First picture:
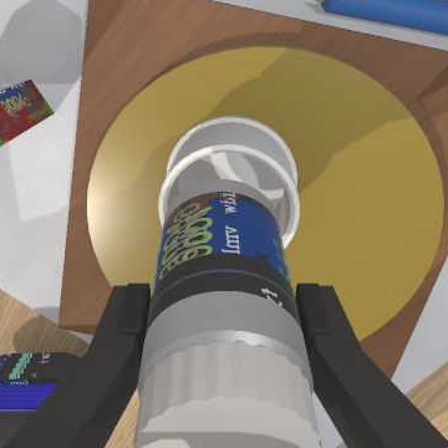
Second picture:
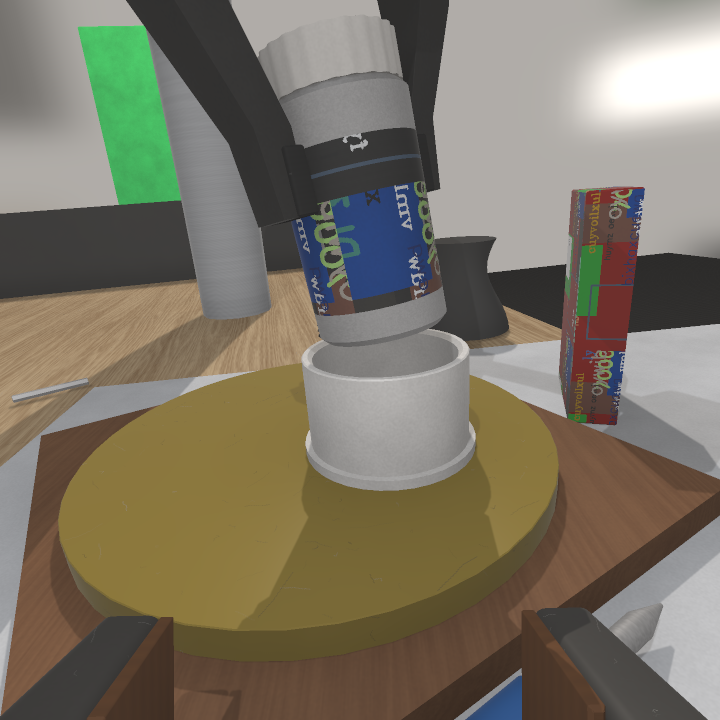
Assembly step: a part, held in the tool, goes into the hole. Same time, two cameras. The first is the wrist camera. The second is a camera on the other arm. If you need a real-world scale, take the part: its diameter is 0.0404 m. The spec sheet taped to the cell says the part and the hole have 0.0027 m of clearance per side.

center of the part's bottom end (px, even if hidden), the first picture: [220, 224]
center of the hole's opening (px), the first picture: [228, 212]
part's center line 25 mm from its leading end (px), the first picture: [222, 273]
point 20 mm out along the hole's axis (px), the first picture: [225, 240]
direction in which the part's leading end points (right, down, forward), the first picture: [0.00, -0.47, 0.88]
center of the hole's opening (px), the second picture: [384, 348]
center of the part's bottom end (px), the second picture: [383, 327]
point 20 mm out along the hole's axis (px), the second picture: [380, 285]
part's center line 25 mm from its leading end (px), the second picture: [367, 248]
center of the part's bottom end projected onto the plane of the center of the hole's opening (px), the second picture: [384, 345]
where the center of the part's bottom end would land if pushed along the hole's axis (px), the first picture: [221, 217]
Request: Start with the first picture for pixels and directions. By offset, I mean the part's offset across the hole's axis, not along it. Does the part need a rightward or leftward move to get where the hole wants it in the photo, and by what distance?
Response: Rightward, 2.2 mm
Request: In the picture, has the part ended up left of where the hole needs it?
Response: Yes
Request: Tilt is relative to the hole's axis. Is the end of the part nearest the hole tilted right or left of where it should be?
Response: left
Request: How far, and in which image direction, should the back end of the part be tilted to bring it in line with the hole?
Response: 5° to the left
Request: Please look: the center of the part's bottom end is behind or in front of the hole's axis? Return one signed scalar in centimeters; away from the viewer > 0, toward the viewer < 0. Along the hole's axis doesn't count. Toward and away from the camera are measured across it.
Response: 0.23
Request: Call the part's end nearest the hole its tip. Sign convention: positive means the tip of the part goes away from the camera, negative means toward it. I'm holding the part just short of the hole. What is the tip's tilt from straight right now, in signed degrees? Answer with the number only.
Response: -7
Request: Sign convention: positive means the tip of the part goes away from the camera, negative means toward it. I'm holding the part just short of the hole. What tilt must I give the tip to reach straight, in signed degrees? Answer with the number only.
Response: 7
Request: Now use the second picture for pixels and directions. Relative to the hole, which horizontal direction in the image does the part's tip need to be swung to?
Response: Left
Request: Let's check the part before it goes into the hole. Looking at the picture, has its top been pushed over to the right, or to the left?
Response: Left
